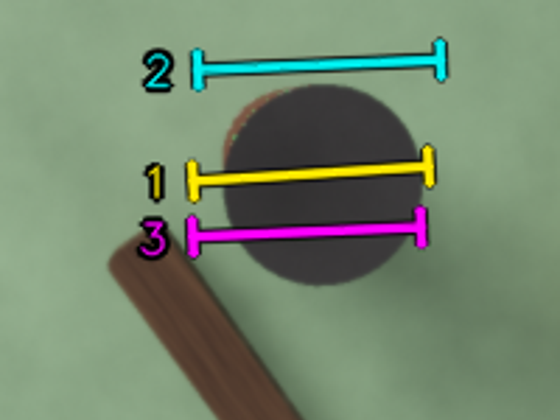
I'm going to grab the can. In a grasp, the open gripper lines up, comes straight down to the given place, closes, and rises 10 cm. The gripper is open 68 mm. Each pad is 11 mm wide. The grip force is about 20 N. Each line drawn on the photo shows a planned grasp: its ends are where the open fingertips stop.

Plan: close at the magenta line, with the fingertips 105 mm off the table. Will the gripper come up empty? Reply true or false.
false
